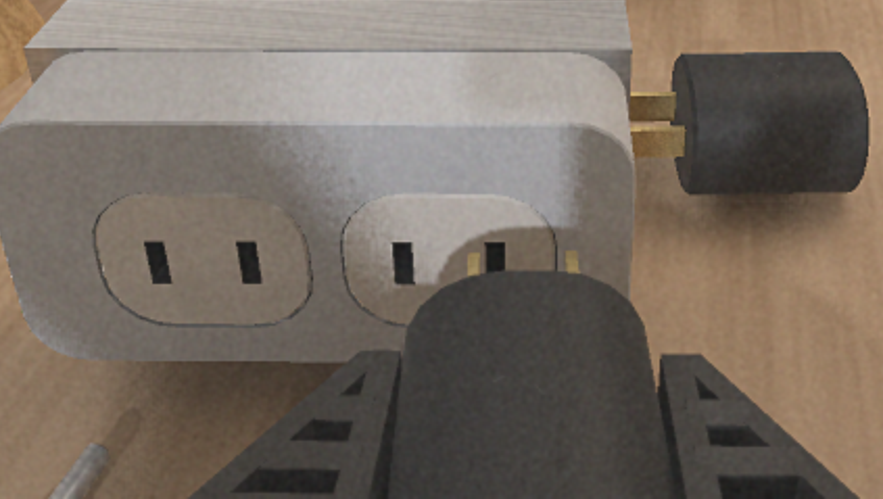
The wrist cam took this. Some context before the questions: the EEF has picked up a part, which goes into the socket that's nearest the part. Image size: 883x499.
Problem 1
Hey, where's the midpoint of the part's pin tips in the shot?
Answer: (522, 269)

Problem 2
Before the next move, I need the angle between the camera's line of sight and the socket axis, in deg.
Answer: 41

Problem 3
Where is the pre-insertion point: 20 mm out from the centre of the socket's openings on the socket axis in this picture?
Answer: (435, 375)

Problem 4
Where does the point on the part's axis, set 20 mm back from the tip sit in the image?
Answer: (526, 381)

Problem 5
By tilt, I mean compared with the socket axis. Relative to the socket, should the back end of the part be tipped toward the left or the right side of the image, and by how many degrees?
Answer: Toward the left side, 2 degrees

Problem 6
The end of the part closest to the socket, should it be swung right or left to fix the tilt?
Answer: It should be swung right.

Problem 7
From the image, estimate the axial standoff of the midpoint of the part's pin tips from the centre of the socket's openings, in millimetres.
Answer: 4.5

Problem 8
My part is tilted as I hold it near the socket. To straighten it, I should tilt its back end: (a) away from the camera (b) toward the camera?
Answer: a

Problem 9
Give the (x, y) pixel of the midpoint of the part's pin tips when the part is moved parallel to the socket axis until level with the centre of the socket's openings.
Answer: (523, 246)

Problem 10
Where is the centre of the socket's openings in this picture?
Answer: (449, 263)

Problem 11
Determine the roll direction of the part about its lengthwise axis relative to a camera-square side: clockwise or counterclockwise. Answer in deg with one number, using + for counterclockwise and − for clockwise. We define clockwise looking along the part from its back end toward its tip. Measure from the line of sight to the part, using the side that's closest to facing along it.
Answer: -2

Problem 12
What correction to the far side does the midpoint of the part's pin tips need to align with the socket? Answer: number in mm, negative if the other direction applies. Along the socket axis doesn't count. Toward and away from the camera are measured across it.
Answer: 3.9

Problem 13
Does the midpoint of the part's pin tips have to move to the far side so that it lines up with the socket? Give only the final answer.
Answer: Yes

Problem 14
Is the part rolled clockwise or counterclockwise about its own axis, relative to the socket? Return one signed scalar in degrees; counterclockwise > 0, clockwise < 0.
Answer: 0

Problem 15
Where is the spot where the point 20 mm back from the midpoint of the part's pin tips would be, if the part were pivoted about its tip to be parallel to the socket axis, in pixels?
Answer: (518, 386)

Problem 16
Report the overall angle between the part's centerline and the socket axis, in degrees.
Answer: 3
